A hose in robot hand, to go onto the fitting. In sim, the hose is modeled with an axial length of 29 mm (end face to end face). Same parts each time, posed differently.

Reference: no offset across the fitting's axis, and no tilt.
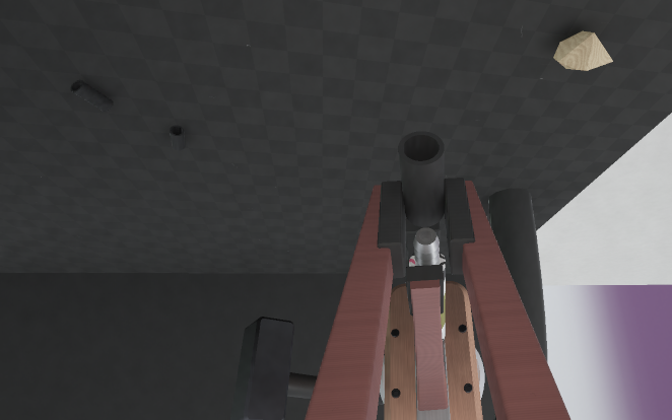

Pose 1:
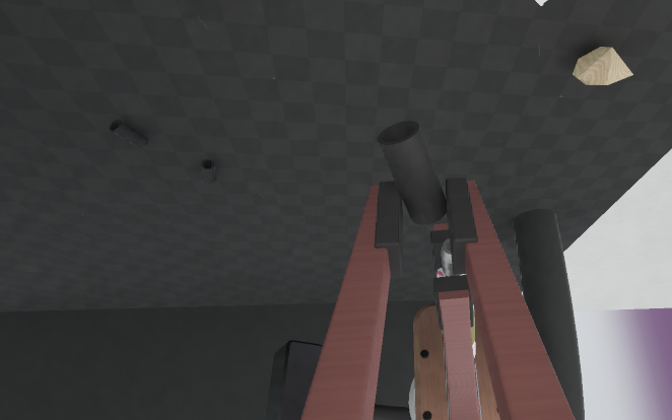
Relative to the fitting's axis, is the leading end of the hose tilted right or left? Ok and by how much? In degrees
right, 12°
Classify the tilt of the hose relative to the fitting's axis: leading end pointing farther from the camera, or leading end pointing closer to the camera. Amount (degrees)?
closer, 14°
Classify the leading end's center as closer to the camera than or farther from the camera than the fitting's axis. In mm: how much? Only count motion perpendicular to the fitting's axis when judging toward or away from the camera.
farther, 2.1 mm
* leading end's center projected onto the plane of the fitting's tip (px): (433, 243)
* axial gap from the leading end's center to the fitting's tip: 16.4 mm

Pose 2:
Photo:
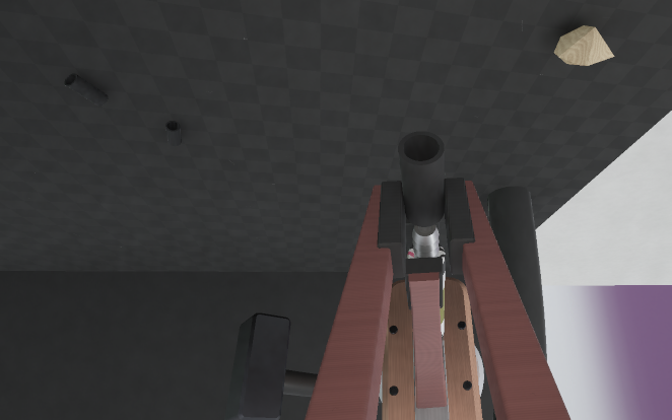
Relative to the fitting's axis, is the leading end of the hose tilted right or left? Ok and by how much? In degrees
0°
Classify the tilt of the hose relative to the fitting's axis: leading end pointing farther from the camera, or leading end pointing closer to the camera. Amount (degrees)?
0°
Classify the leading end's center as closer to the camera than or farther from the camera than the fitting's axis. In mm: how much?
0.0 mm
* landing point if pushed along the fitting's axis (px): (425, 227)
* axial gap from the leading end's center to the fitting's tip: 9.0 mm
